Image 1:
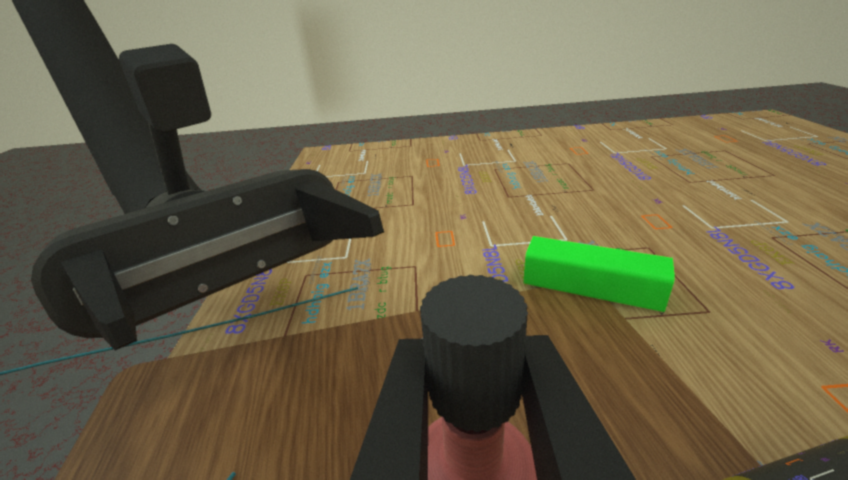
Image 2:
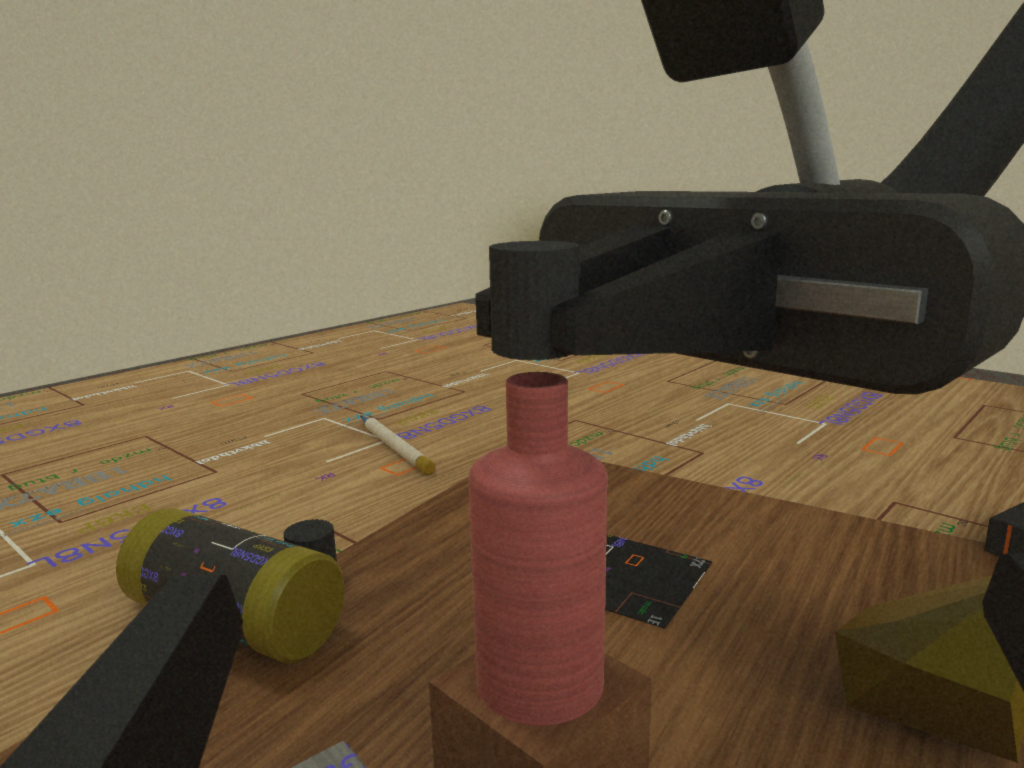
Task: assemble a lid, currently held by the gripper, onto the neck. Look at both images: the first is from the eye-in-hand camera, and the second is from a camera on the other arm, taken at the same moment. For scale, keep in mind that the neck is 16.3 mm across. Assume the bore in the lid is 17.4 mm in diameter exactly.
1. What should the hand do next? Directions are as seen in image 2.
It's lined up and straight, so guide it straight on.

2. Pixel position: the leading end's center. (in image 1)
[474, 389]

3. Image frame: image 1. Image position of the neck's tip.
[472, 410]

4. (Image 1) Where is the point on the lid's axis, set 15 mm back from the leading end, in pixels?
[473, 345]

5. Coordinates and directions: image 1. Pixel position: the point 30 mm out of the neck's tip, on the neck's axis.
[471, 323]

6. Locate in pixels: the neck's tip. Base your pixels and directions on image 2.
[536, 379]

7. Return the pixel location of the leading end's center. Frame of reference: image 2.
[535, 349]

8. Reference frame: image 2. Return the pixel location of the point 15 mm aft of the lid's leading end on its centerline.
[534, 291]

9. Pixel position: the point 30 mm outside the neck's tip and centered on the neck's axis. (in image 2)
[535, 264]

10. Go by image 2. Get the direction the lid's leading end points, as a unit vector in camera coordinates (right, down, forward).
[0.02, 0.96, 0.29]

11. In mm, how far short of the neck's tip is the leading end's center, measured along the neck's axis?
8.1 mm

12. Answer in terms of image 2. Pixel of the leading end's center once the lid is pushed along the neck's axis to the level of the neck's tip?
[535, 379]

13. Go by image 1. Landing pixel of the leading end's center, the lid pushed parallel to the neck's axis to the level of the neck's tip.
[474, 410]
